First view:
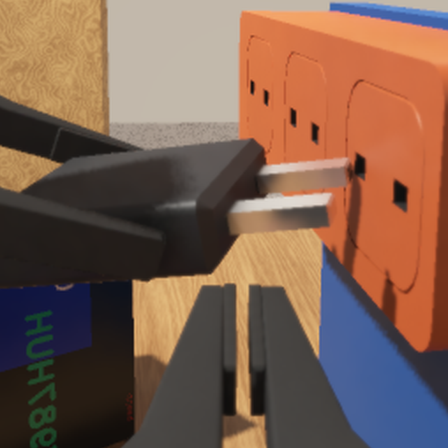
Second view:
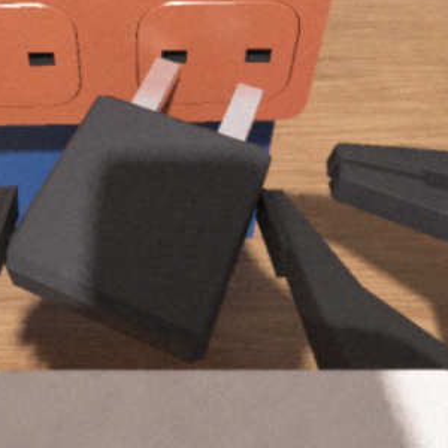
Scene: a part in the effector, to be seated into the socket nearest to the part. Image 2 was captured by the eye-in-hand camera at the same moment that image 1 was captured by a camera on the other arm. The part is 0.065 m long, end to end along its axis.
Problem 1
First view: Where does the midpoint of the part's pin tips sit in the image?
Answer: [342, 189]
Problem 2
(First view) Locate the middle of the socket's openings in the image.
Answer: [378, 179]
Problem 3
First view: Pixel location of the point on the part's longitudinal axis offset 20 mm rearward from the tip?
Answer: [238, 198]
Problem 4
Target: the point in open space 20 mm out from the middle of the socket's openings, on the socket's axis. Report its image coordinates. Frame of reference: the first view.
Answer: [270, 183]
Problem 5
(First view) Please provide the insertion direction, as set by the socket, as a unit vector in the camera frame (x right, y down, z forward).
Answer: [0.98, -0.02, 0.19]
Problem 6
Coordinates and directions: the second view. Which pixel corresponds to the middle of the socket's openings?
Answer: [216, 56]
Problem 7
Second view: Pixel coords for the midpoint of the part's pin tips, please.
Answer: [209, 77]
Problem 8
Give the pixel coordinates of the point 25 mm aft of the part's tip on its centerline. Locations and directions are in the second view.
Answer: [173, 153]
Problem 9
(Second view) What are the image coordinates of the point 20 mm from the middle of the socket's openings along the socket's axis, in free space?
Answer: [226, 107]
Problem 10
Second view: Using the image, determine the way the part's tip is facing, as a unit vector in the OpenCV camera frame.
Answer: [0.39, -0.71, 0.59]
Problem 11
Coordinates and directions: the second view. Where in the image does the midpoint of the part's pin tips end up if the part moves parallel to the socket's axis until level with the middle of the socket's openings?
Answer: [206, 62]
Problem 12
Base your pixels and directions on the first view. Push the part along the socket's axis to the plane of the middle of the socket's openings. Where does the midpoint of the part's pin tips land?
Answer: [374, 188]
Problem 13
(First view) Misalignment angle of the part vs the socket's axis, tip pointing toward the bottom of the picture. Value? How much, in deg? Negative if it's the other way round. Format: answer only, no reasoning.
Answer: -3
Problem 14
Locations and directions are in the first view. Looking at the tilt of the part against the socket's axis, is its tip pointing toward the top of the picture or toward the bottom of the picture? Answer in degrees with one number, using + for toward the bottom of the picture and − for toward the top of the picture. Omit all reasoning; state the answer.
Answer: -3
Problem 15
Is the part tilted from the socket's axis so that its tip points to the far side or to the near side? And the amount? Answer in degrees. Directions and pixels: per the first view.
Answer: 27° to the near side
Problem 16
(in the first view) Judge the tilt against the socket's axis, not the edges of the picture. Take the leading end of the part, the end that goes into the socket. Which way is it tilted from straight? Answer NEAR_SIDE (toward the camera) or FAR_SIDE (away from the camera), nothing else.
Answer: NEAR_SIDE
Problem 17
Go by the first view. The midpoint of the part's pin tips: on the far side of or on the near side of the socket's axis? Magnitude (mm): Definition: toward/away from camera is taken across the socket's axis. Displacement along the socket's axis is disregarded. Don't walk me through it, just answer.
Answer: 2.9 mm to the far side
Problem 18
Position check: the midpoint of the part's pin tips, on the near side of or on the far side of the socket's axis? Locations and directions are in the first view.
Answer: Far side
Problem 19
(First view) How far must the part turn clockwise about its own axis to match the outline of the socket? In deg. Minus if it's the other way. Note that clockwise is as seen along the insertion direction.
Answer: -2
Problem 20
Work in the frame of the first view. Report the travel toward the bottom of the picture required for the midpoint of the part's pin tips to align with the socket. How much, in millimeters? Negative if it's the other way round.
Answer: -1.4
